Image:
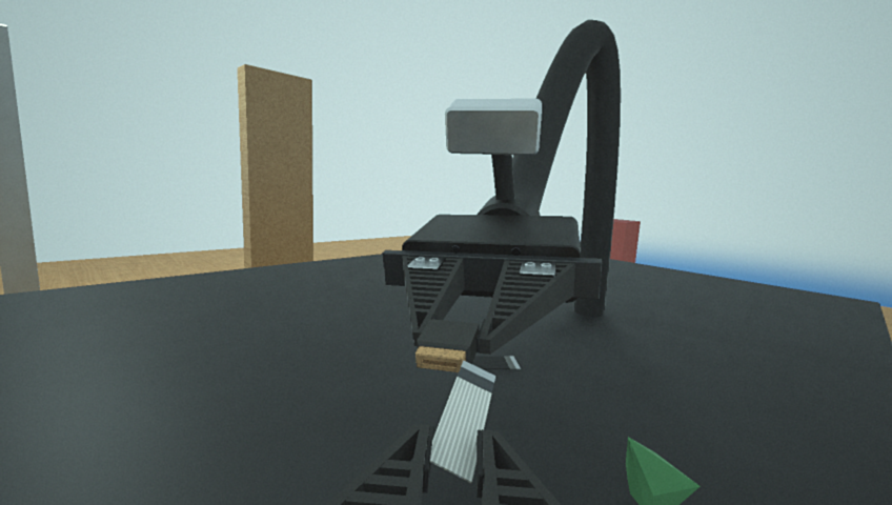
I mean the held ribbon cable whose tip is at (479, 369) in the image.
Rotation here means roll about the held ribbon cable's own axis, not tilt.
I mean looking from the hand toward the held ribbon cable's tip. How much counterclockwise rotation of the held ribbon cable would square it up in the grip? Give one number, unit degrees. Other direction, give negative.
19

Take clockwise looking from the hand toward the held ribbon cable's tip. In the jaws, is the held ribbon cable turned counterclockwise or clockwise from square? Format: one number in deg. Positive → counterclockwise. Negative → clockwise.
-19

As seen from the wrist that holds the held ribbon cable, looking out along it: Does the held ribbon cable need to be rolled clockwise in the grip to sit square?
No
